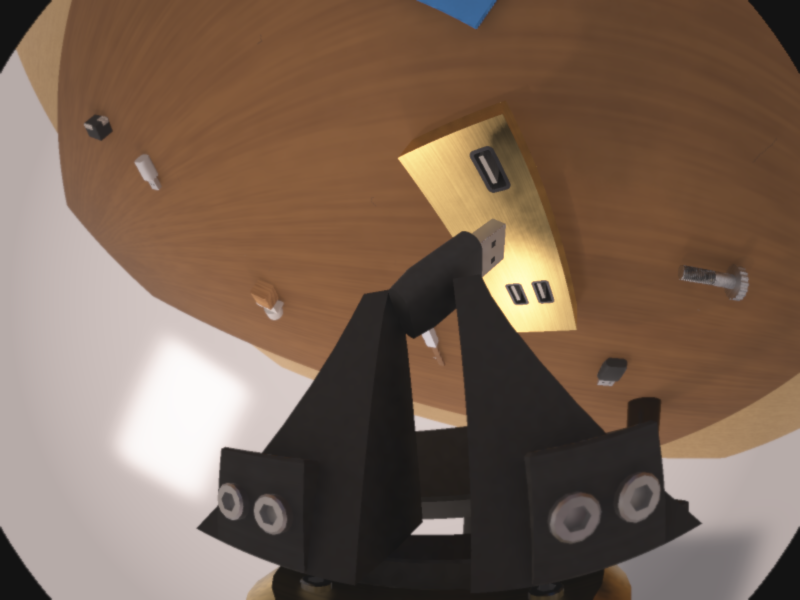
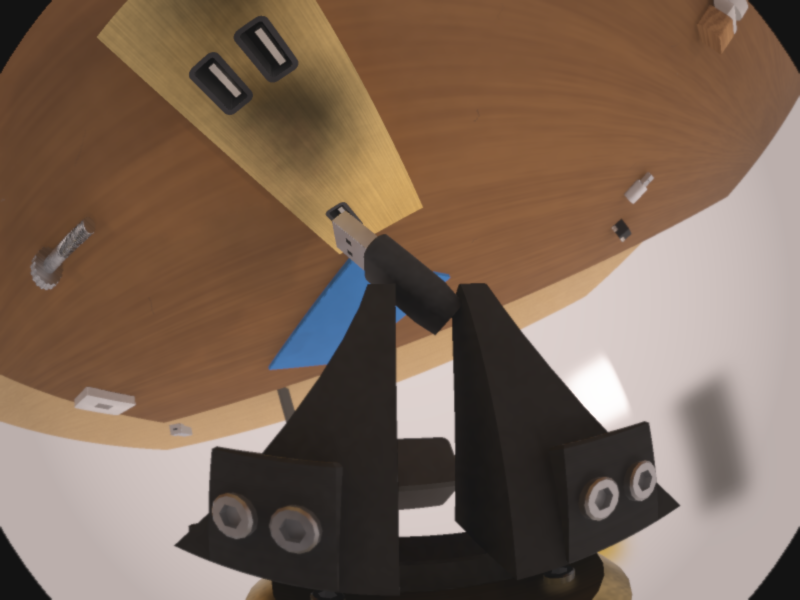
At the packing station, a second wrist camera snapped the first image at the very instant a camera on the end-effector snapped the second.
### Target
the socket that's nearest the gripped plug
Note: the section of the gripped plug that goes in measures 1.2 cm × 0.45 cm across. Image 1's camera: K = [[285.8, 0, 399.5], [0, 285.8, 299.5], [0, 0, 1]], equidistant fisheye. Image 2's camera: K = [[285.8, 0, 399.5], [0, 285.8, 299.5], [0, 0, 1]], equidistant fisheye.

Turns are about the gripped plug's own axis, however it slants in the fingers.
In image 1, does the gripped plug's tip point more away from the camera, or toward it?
away
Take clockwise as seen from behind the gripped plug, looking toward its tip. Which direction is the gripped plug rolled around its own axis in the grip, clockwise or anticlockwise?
clockwise
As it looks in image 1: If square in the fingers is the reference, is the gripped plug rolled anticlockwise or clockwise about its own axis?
clockwise
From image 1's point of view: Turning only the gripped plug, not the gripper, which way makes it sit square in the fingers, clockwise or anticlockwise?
anticlockwise
